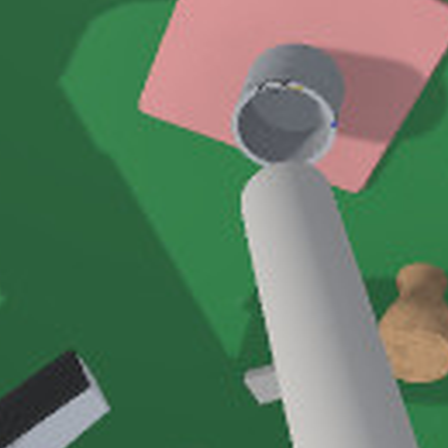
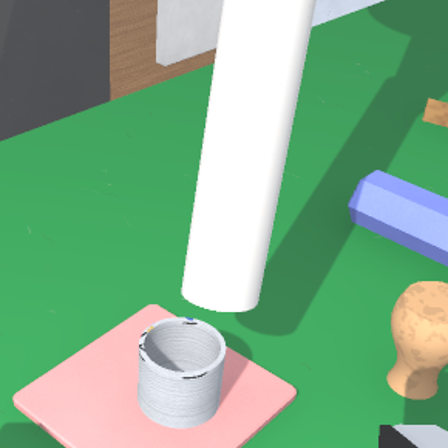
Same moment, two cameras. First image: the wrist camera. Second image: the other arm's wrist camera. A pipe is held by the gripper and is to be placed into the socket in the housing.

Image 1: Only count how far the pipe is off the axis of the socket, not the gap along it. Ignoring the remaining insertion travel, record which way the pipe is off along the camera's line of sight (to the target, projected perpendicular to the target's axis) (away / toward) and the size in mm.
Away, 7.1 mm
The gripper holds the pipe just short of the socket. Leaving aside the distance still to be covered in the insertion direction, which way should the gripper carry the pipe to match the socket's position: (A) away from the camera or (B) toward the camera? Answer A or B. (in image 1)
B
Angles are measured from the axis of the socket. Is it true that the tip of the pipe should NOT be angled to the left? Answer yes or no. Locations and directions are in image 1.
yes
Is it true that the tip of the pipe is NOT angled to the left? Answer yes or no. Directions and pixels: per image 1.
no
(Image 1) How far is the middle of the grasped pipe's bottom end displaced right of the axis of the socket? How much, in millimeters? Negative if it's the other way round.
4.5
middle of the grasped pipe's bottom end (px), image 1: [286, 199]
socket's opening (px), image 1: [283, 127]
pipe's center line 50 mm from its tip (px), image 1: [329, 357]
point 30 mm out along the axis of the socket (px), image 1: [262, 202]
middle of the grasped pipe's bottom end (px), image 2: [219, 295]
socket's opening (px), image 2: [182, 345]
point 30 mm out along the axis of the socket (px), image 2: [188, 251]
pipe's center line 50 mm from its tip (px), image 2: [254, 89]
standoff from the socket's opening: 16.8 mm
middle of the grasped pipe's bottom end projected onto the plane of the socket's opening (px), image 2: [214, 345]
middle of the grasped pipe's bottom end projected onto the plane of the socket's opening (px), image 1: [296, 157]
